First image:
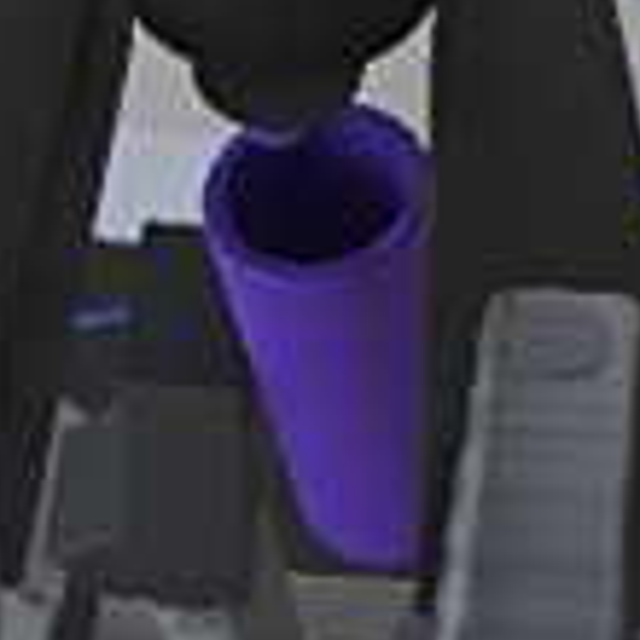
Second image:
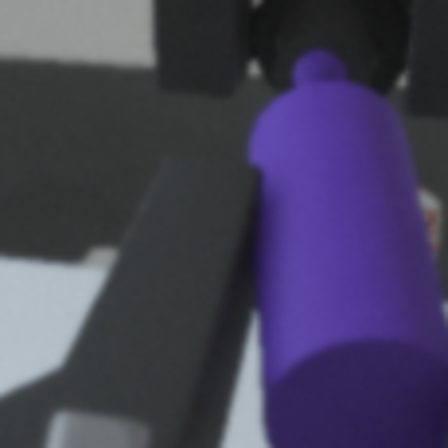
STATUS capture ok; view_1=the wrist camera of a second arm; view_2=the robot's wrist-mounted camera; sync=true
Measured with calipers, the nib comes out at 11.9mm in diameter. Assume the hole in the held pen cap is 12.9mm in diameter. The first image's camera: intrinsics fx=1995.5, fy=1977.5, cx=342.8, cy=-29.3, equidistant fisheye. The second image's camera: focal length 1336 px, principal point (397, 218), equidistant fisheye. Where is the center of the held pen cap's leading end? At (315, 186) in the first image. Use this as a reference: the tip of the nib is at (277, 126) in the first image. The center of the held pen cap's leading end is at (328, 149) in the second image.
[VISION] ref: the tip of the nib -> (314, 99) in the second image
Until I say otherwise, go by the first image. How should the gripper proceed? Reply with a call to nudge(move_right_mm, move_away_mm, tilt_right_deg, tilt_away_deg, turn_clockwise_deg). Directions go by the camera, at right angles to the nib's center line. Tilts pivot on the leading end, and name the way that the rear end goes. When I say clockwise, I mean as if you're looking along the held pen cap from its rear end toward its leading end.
nudge(-2.6, -1.3, -10, 0, 0)
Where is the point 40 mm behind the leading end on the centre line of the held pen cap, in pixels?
(391, 474)
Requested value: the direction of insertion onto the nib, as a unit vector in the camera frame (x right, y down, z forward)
[0.03, -0.69, -0.72]
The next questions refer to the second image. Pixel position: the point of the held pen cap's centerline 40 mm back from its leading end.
(364, 410)
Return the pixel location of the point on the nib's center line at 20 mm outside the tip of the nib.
(288, 195)
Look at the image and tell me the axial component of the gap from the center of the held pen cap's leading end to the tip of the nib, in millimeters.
7.9 mm
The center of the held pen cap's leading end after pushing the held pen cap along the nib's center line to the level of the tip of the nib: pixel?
(337, 114)
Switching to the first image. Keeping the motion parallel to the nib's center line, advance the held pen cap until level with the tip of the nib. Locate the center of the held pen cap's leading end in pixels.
(318, 112)
